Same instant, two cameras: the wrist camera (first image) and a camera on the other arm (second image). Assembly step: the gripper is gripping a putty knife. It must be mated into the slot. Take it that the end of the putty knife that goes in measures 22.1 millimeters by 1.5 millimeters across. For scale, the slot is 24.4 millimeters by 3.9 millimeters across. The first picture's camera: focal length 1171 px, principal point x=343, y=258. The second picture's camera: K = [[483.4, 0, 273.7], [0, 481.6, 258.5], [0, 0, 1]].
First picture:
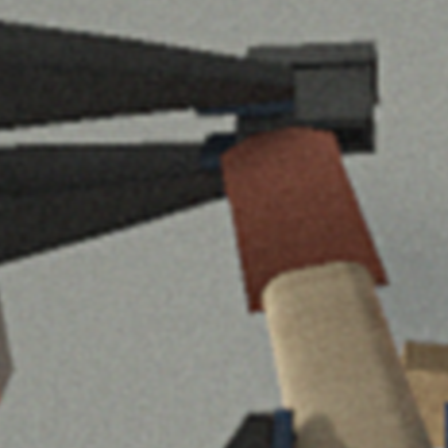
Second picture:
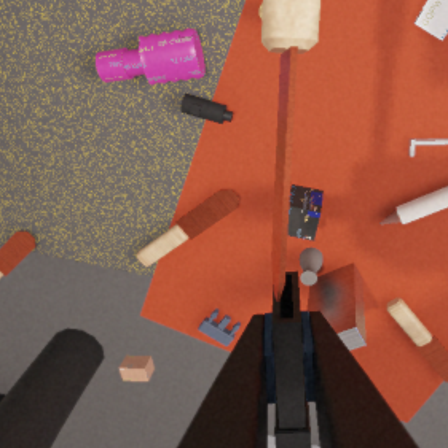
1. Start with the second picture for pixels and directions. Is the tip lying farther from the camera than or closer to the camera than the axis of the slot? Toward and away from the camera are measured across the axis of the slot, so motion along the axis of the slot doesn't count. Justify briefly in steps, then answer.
The second picture: tip at x=276, y=295, slot at x=286, y=295
The first picture: tip at x=272, y=132, slot at x=305, y=138
Let g be the gap along the axis, d the offset away from the second picture's camera, and s the offset to the right in the second picture
s ≈ -2.9 mm
In the second picture it looks 0.0 mm out along the axis: 0.85 g + 0.52 d + 0.01 s = 0.0
In the first picture it looks -6.6 mm across the axis (right is positive): 0.98 d + 0.19 s = -6.6
Solving: g = 3.8 mm, d = -6.2 mm
=> closer
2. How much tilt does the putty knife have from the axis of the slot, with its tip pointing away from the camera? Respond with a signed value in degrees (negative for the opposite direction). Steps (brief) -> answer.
If it were straight, the putty knife would be seen about 58° from end-on
It's seen about 68° from end-on
Its back end leans 68 - 58 = 10° farther from the camera, so its tip points closer to the camera
=> -10
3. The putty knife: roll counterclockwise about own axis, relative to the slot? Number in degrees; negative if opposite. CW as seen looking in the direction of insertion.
6
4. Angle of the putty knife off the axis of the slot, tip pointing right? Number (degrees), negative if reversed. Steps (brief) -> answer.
Tip at x=276, y=295
50 mm back along its center line: x=285, y=110
If it were straight, that would be at x=264, y=113
The difference has a component of 21.5 px right
At about 4.15 px/mm, that's 21.5 / 4.15 = 5.2 mm
Its back end leans asin(5.2 / 50) = 6° that way, so its tip points left
=> -6
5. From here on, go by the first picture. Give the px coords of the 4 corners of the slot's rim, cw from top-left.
x=245, y=131, x=365, y=127, x=365, y=145, x=246, y=149
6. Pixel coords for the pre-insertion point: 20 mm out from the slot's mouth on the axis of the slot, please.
x=301, y=171
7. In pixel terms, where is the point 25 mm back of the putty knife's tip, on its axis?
x=288, y=186
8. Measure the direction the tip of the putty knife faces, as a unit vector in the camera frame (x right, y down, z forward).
[-0.16, -0.48, 0.86]
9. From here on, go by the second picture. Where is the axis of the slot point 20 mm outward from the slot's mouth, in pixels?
x=282, y=233
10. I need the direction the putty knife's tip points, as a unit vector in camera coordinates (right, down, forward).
[-0.04, 0.95, 0.31]
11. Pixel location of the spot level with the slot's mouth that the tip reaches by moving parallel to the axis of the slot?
x=276, y=306
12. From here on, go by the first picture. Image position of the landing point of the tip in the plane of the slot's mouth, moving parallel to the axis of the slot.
x=274, y=127
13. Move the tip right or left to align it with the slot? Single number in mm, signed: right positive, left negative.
6.7
